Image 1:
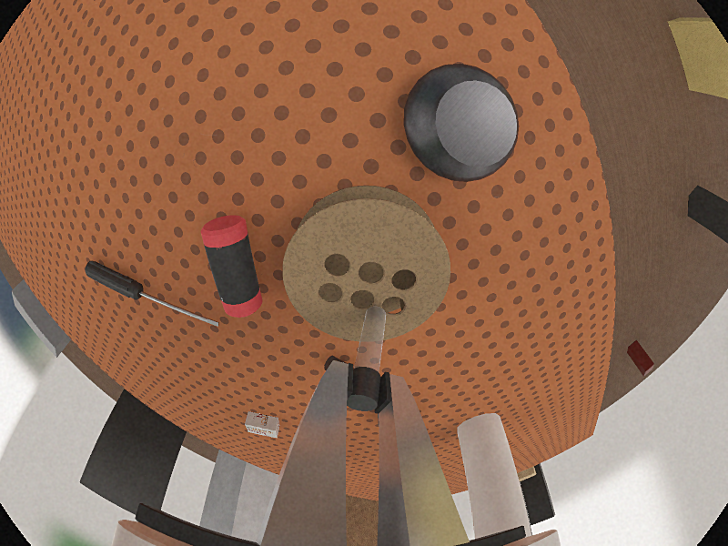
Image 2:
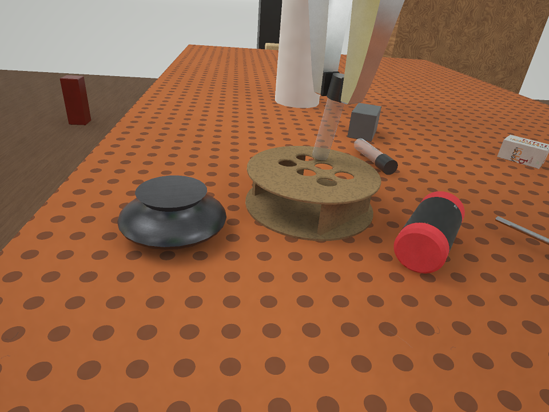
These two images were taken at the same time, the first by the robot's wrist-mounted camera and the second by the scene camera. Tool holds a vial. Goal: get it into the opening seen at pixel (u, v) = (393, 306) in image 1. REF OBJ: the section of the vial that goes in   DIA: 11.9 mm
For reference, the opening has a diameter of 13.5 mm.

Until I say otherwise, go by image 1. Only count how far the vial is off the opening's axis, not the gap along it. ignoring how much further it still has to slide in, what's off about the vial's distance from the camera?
it's too far

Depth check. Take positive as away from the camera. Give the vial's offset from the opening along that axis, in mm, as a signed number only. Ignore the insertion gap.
+2

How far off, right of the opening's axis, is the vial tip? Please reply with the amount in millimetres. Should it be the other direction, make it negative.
-10

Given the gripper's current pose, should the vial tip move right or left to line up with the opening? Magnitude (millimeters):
right, 10 mm

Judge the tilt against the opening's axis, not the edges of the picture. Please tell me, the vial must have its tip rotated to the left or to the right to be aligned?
To the left.
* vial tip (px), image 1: [376, 313]
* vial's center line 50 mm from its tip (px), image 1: [363, 384]
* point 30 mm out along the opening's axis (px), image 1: [398, 344]
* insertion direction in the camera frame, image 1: [0.00, -0.53, 0.85]
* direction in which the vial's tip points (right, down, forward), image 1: [0.14, -0.53, 0.84]
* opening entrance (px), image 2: [305, 157]
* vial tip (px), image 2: [319, 157]
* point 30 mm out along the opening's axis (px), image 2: [310, 117]
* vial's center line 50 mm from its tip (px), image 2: [338, 91]
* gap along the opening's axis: 2 mm
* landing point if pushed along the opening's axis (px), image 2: [319, 159]
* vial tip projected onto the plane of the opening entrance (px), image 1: [375, 311]
